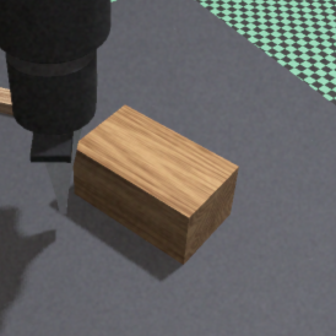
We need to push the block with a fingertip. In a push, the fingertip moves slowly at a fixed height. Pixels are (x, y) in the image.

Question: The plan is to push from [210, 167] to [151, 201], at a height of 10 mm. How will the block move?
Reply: It slides, and turns clockwise by about 20° (seen from above).
